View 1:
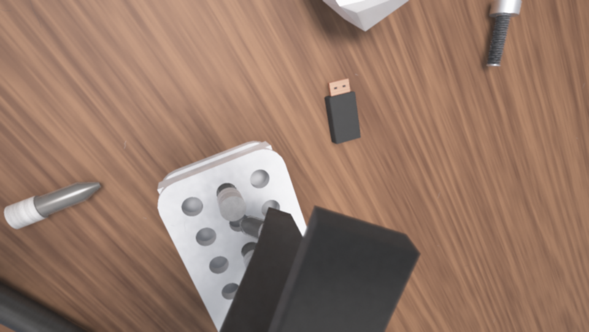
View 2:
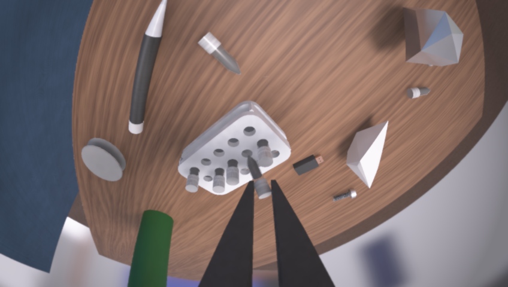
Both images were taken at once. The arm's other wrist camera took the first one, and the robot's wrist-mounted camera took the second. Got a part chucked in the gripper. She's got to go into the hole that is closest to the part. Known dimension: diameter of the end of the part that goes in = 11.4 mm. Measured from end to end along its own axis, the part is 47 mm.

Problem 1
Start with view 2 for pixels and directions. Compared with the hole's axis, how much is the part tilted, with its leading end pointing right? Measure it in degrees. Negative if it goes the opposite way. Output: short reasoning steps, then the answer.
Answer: Leading end at (248, 155)
30 mm back along its center line: (259, 180)
If it were straight, that would be at (250, 178)
The difference has a component of 8.7 px right
At about 1.05 px/mm, that's 8.7 / 1.05 = 8.3 mm
Its back end leans asin(8.3 / 30) = 16° that way, so its leading end points left
Final answer: -16
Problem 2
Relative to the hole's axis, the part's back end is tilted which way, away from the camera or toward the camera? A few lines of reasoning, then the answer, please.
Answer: Leading end at (248, 155)
30 mm back along its center line: (259, 180)
If it were straight, that would be at (250, 178)
The difference has a component of 4.5 px away from the camera
At about 0.64 px/mm, that's 4.5 / 0.64 = 7.0 mm
Its back end leans asin(7.0 / 30) = 13° that way, so its leading end points toward the camera
Final answer: away
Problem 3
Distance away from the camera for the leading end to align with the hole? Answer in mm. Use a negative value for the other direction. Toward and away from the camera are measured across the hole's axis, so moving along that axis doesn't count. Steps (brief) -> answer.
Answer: View 2: leading end at (248, 155), hole at (247, 153)
View 1: leading end at (241, 222), hole at (239, 222)
Let g be the gap along the axis, d the offset away from view 2's camera, and s the offset to the right in view 2
s ≈ 1.3 mm
In view 2 it looks 2.2 mm out along the axis: 0.7 g + 0.72 d = 2.2
In view 1 it looks 1.1 mm across the axis (right is positive): 0.8 d + 0.6 s = 1.1
Solving: g = 2.7 mm, d = 0.4 mm
Final answer: -0.4
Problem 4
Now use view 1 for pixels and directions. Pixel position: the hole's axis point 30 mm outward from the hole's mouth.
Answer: (248, 245)
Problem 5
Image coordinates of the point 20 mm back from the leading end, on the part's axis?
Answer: (257, 228)
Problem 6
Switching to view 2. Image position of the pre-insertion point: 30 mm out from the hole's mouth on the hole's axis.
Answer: (248, 175)
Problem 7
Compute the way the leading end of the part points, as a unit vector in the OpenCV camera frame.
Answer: [-0.36, -0.77, 0.53]
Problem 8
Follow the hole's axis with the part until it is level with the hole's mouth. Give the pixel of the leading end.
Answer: (248, 153)
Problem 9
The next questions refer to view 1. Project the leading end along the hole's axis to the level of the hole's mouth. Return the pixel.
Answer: (240, 220)
